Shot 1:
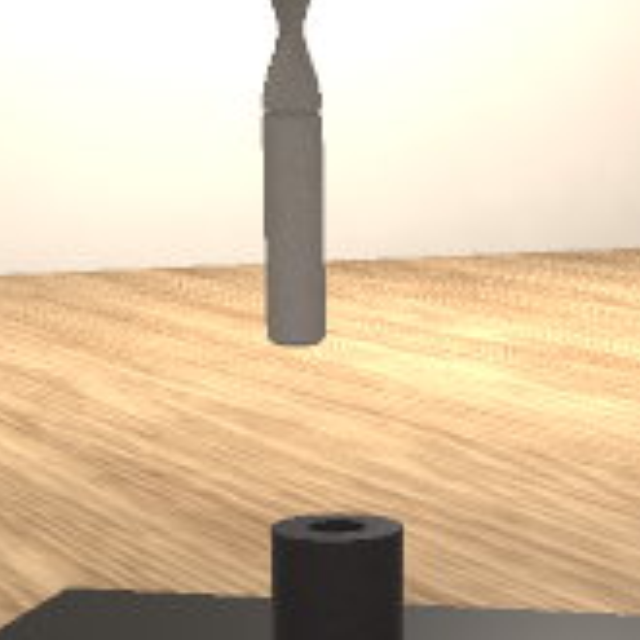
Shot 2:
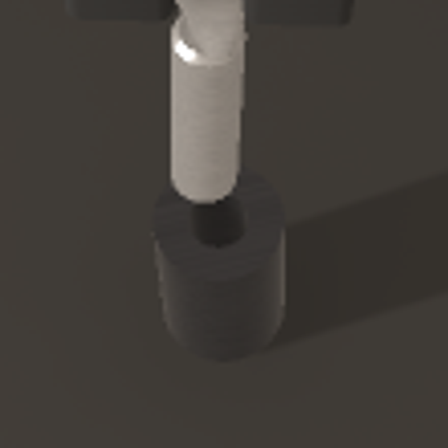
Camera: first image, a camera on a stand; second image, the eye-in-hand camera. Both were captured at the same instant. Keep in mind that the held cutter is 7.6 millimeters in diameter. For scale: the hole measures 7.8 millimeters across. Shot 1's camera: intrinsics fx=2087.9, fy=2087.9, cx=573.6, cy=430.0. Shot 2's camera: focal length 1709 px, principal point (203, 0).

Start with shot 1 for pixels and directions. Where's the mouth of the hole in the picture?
(337, 526)
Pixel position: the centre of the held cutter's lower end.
(296, 342)
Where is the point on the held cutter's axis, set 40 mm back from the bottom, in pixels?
(290, 27)
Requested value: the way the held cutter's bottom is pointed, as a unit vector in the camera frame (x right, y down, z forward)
[-0.01, 0.98, 0.22]
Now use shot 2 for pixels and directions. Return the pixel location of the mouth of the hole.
(218, 220)
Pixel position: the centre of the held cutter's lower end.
(204, 176)
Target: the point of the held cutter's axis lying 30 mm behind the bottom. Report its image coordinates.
(208, 29)
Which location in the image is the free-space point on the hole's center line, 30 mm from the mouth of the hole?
(211, 100)
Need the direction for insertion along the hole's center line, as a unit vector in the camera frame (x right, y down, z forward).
[0.03, 0.56, 0.83]
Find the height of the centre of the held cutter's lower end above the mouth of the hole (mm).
23.4 mm
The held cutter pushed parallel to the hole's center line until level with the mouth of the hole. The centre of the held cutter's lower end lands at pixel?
(210, 264)
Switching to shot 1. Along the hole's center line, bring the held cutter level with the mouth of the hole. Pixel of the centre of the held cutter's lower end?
(298, 520)
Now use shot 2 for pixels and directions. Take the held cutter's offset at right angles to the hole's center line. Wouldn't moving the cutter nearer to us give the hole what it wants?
No
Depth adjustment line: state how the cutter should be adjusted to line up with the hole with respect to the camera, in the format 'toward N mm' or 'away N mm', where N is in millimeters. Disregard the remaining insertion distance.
away 6.2 mm
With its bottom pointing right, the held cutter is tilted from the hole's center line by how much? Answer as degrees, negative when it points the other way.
-3
